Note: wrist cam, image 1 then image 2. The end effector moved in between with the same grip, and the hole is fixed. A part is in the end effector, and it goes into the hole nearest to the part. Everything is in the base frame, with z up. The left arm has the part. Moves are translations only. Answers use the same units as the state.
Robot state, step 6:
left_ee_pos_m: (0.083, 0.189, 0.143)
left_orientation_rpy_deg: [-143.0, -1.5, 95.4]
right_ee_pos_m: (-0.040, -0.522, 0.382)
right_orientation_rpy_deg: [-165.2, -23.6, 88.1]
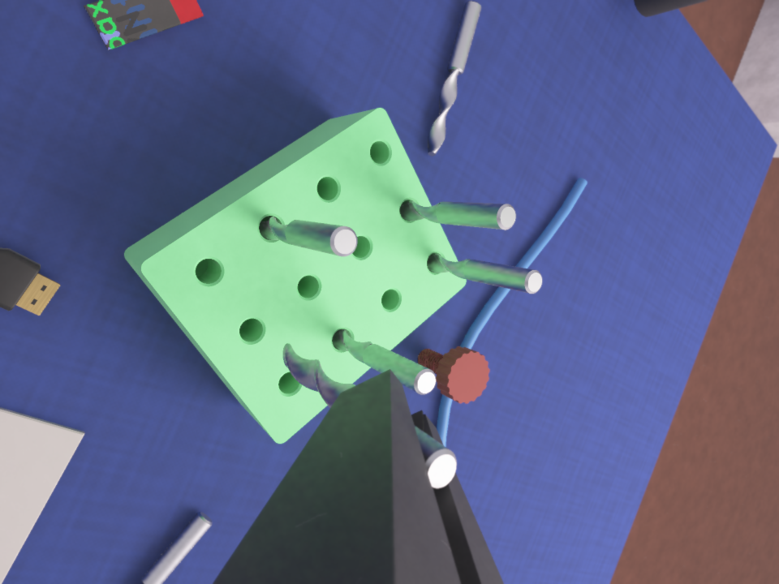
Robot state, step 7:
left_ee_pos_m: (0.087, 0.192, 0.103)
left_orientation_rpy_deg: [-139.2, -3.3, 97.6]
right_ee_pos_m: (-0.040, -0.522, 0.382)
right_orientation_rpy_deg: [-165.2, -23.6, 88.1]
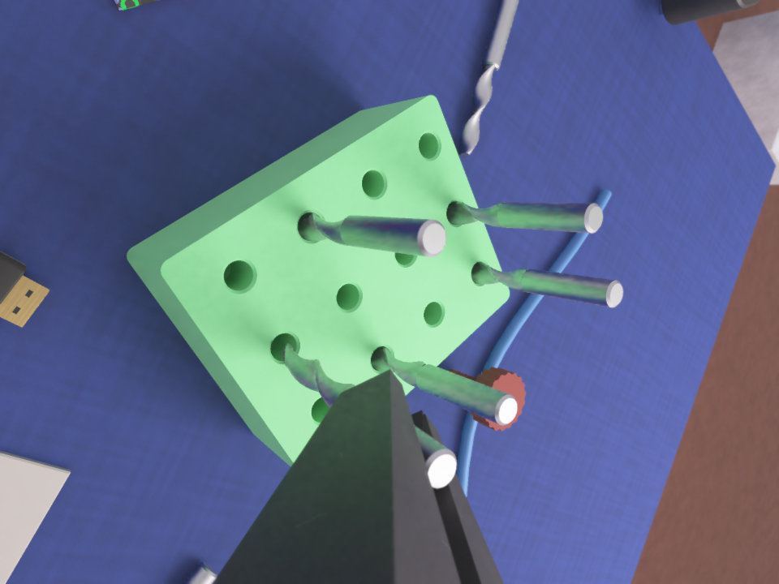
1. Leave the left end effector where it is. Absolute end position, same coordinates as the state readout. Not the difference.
(0.087, 0.192, 0.103)

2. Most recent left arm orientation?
[-139.2, -3.3, 97.6]
